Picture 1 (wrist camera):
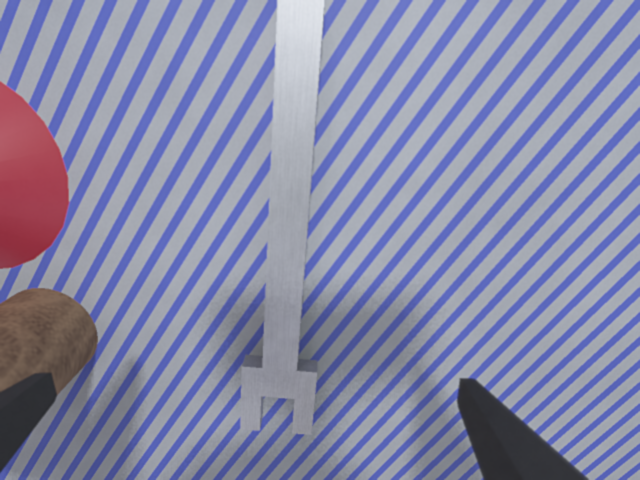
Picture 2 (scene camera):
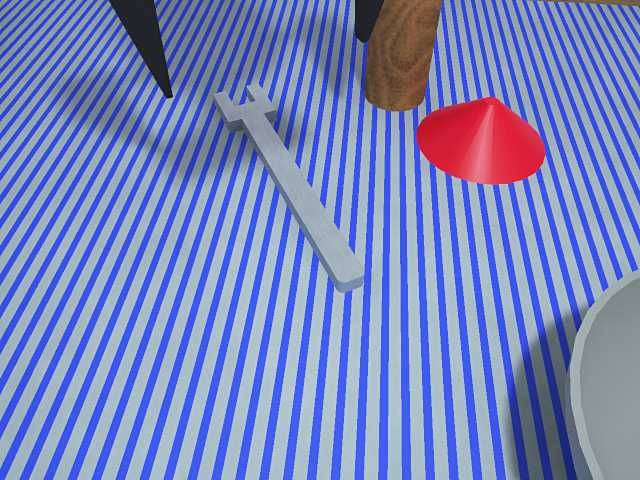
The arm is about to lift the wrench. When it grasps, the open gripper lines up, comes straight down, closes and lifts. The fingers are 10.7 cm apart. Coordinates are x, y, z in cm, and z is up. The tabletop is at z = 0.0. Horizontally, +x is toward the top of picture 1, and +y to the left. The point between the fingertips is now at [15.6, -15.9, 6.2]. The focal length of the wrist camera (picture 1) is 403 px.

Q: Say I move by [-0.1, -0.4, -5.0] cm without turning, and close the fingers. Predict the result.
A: The fingers miss it, and close on air.

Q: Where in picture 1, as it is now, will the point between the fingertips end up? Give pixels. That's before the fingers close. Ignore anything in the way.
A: [287, 301]
